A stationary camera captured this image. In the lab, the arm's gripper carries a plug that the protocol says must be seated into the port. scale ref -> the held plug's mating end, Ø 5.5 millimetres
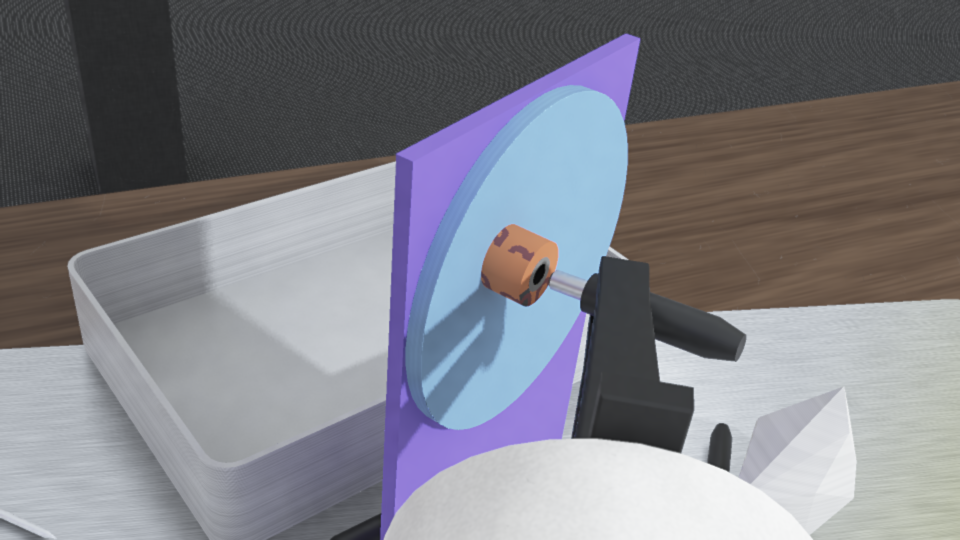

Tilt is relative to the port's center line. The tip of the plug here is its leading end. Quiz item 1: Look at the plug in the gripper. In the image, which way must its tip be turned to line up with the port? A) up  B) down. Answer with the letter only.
A
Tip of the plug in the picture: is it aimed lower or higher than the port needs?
lower
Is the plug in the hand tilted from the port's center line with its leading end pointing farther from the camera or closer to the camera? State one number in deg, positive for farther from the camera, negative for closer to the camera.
+1
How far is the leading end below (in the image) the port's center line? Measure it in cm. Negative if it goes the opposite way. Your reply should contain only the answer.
-0.04
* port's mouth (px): (539, 274)
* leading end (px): (552, 278)
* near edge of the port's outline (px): (535, 272)
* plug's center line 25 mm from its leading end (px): (640, 311)
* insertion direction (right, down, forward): [-0.81, -0.40, 0.44]
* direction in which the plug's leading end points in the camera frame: [-0.83, -0.31, 0.46]
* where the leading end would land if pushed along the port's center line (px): (540, 273)
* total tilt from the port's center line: 5 degrees
